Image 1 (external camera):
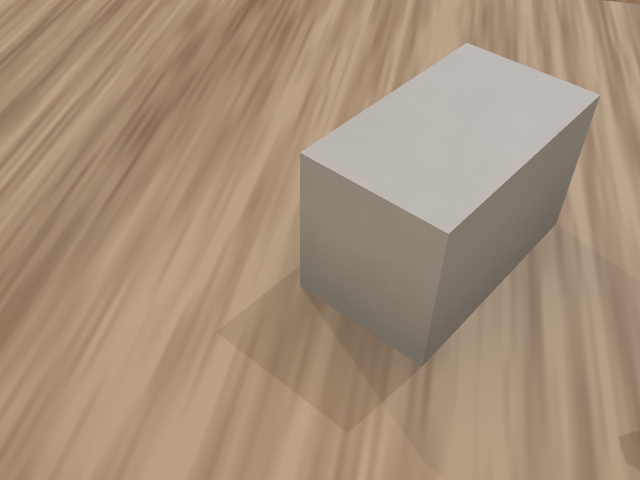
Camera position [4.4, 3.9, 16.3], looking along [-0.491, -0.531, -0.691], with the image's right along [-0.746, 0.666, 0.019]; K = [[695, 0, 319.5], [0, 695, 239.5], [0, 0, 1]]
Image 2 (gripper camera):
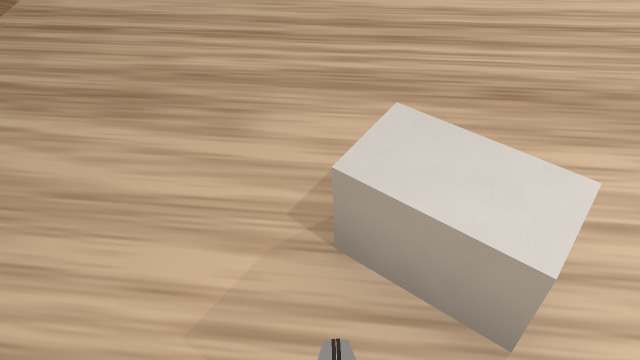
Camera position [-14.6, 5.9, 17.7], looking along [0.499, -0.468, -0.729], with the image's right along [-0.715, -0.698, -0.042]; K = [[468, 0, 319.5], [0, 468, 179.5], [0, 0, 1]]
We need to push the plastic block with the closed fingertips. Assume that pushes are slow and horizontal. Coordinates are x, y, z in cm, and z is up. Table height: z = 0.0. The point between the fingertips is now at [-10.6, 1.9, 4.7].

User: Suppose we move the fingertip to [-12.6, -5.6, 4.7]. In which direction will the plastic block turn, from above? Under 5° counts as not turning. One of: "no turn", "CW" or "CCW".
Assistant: CCW

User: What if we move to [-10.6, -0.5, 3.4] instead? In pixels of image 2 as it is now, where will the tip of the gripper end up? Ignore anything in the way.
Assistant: [388, 310]
